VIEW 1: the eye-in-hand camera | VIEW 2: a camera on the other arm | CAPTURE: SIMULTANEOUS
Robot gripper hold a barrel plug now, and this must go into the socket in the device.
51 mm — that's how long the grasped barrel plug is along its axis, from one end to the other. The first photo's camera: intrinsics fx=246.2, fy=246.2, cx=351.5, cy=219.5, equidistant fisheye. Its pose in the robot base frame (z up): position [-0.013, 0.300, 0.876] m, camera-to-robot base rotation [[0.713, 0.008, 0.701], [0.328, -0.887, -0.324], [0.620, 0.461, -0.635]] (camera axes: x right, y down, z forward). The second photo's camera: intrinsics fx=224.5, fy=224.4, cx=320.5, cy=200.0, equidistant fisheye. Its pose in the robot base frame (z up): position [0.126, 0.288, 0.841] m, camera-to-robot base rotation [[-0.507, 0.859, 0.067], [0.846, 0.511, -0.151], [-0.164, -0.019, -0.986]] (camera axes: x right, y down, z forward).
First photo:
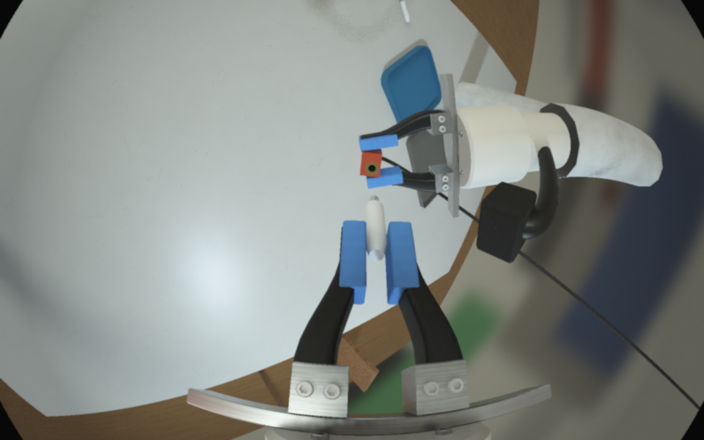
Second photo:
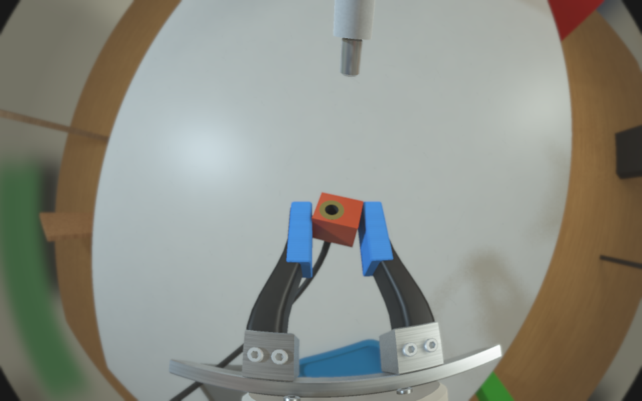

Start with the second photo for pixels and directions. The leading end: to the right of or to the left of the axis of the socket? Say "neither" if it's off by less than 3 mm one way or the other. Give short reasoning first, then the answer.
Leading end at [349, 74], socket at [331, 209]
Gap along the axis ≈ 57.9 mm
Pushed straight in, it lands at [335, 210]
Its miss has a component of 4.1 px right
Scale that way ≈ 2.3 px/mm
Offset = 4.1 / 2.3 = 1.8 mm
Answer: neither
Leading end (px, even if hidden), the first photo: [374, 198]
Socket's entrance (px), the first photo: [372, 168]
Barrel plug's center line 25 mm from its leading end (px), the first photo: [375, 221]
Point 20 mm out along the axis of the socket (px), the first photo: [372, 177]
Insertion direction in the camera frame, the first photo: [0.06, -0.52, 0.85]
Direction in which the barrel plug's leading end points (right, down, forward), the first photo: [0.06, -0.52, 0.85]
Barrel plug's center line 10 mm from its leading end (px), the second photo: [352, 40]
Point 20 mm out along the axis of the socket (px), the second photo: [334, 175]
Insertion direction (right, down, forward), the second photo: [-0.02, 0.66, 0.75]
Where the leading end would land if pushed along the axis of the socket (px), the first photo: [372, 166]
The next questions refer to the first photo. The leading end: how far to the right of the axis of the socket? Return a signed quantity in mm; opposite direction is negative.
0.3
